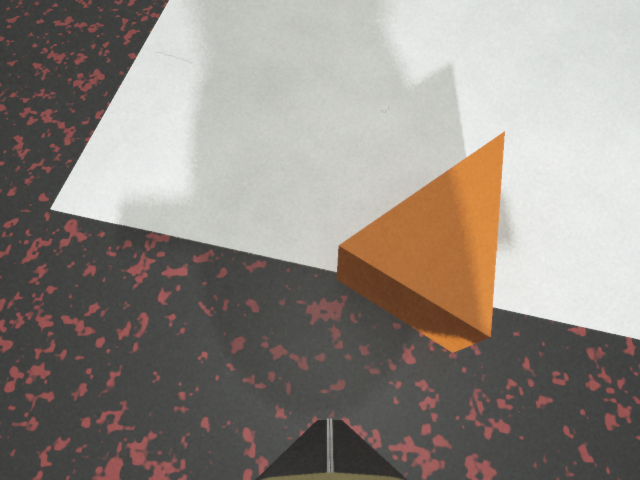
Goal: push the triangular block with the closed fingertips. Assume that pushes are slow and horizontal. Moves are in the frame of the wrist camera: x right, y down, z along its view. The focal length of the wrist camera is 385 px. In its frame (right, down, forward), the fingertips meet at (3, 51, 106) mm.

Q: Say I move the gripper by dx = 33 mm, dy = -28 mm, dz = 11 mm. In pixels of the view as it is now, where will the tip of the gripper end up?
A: (437, 315)

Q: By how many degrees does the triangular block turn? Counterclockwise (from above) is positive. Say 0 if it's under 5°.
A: 14
